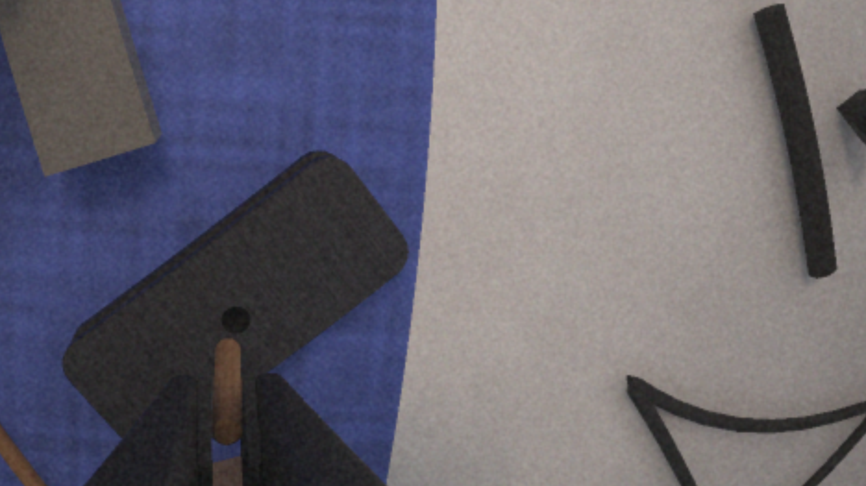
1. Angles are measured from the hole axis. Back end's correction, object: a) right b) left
a
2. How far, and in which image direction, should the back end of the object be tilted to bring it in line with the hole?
2° to the right
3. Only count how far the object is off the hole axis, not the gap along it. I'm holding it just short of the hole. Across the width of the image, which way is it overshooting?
To the left.
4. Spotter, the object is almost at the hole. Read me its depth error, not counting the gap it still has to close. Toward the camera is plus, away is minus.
-2 mm
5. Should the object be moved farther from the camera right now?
No
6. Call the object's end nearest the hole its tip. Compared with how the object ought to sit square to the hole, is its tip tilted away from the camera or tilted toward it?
Toward it
